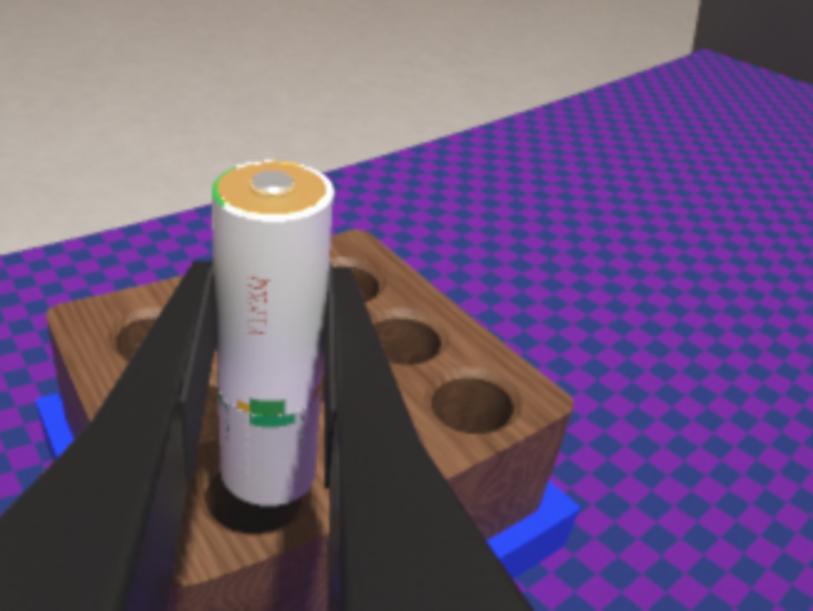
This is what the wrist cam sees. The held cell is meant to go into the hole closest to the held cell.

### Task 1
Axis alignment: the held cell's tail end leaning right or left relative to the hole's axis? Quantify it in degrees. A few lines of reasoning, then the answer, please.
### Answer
Tip at (268, 471)
50 mm back along its center line: (271, 268)
If it were straight, that would be at (271, 268)
The difference has a component of 0.0 px left
At about 6.29 px/mm, that's 0.0 / 6.29 = 0.0 mm
Its tail end leans asin(0.0 / 50) = 0° that way
=> 0°
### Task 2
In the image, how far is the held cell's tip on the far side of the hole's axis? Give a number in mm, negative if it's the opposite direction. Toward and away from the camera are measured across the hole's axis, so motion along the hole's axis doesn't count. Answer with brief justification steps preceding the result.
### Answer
Tip at (268, 471), hole at (253, 491)
Gap along the axis ≈ 14.6 mm
Pushed straight in, it lands at (268, 514)
Its miss has a component of 22.7 px toward the camera
Scale that way ≈ 3.55 px/mm
Offset = 22.7 / 3.55 = 6.4 mm
=> -6.4
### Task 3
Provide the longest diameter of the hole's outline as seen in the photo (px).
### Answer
97 px
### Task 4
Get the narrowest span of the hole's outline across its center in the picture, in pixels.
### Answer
71 px
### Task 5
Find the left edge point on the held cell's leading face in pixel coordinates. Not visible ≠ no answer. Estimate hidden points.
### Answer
(221, 470)
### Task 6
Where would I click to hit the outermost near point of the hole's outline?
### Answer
(252, 528)
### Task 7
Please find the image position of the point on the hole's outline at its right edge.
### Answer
(301, 491)
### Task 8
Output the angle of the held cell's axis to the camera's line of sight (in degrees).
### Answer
40°
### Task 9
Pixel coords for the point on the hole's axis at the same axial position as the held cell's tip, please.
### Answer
(252, 447)
